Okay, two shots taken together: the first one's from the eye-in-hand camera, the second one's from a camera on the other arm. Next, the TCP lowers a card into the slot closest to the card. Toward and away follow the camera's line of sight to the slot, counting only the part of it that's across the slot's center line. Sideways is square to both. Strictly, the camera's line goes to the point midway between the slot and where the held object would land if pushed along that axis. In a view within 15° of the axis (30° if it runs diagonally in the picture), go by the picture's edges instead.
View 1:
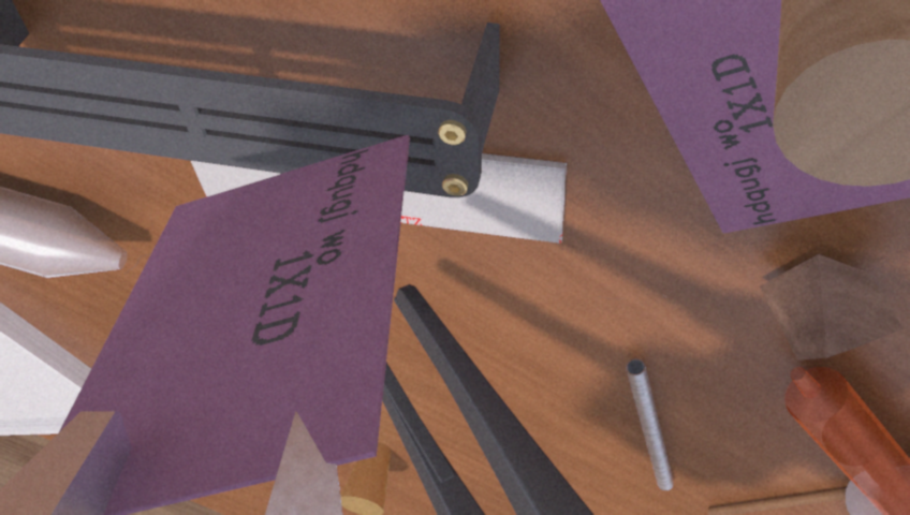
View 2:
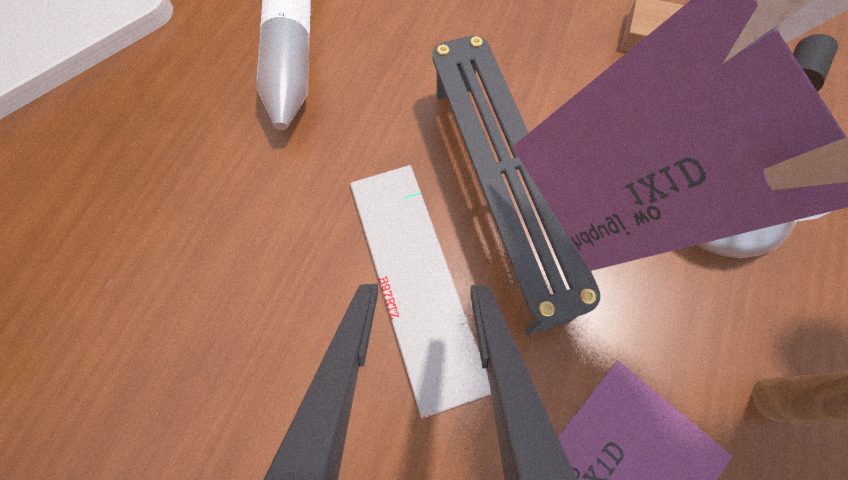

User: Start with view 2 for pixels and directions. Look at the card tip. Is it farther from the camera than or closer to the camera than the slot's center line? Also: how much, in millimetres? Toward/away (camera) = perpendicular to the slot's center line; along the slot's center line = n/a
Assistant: 0.3 mm farther

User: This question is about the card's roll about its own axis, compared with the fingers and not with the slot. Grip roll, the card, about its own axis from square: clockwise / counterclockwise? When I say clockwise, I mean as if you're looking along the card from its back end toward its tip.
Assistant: counterclockwise

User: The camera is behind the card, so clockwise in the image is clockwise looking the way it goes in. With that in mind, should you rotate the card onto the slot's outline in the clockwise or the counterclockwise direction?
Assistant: Rotate it in the clockwise direction.

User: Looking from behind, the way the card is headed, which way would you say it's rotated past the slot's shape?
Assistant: Counterclockwise.

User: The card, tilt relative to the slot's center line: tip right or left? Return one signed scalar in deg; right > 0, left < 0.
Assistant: -21

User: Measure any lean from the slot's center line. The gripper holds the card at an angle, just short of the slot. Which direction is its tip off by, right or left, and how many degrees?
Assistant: Left, 21 degrees

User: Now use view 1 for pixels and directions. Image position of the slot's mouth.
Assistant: (312, 127)

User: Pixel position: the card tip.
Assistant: (289, 172)

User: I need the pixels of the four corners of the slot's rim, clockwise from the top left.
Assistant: (197, 109), (430, 140), (431, 146), (199, 115)

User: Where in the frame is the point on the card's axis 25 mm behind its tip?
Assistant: (268, 238)

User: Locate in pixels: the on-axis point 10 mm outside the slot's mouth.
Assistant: (297, 159)

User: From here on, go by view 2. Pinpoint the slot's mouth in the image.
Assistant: (542, 224)

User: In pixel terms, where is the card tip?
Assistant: (551, 208)

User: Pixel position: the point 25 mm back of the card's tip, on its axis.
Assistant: (597, 185)

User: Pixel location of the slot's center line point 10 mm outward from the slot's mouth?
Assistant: (548, 213)

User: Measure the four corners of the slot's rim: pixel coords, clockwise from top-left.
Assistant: (515, 167), (520, 166), (571, 286), (567, 288)

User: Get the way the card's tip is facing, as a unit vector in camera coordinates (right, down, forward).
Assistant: [-0.33, 0.23, 0.92]

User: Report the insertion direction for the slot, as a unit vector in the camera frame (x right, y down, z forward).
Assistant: [0.02, 0.36, 0.93]

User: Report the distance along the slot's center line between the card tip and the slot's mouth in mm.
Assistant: 14.1 mm

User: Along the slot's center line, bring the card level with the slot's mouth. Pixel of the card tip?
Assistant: (542, 223)

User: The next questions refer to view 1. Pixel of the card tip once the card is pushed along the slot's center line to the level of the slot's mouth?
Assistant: (311, 126)
